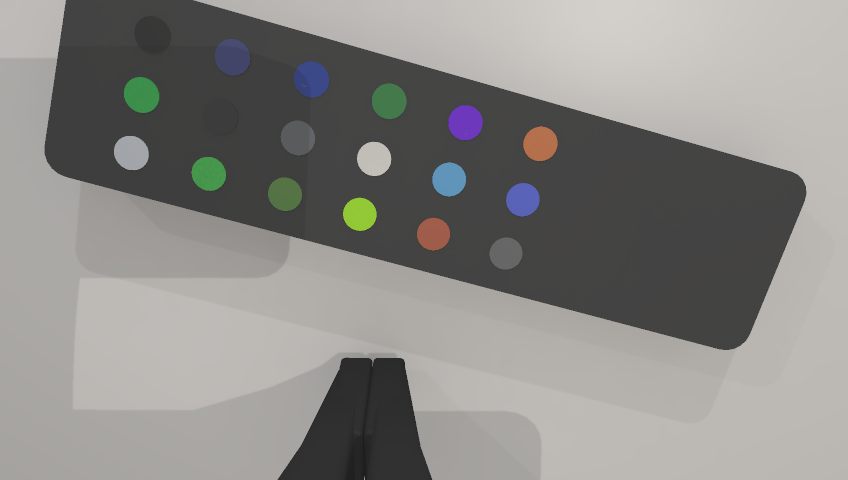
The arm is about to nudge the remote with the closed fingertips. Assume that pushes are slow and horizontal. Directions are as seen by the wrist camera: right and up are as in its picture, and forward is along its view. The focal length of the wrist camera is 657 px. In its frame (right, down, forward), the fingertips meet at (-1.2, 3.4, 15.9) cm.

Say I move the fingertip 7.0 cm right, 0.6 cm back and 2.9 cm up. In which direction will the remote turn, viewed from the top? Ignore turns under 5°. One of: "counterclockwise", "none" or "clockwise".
counterclockwise

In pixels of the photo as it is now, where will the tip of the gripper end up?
(671, 262)

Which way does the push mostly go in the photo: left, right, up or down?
right

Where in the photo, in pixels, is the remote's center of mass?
(429, 169)

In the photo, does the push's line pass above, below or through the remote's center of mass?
Below it

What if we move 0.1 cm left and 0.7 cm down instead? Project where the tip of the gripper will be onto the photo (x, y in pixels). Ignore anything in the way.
(369, 408)

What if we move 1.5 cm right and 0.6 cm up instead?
(435, 355)
